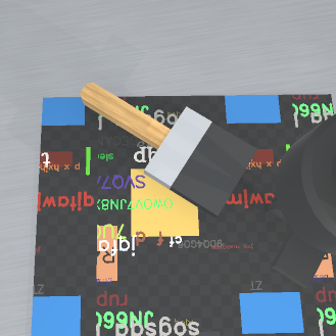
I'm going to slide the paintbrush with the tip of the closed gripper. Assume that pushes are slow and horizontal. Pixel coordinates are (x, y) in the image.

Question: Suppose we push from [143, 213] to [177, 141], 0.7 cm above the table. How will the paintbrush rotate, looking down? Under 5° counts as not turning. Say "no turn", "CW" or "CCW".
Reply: no turn
